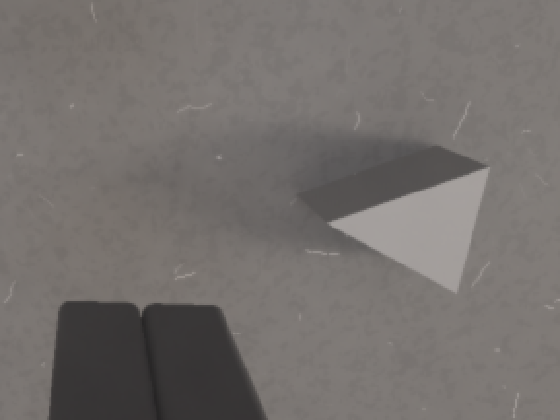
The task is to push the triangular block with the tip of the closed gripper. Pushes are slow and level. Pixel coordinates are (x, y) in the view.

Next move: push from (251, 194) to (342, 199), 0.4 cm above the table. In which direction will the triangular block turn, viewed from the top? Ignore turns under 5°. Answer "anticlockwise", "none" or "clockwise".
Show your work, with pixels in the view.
In the view, it goes mostly right.
The center of mass is at (401, 213). Projected to the push's height, it's at (385, 202).
The push's line passes through the center of mass.
Pushing right, through the center of mass, slides it with almost no turn.
Answer: none
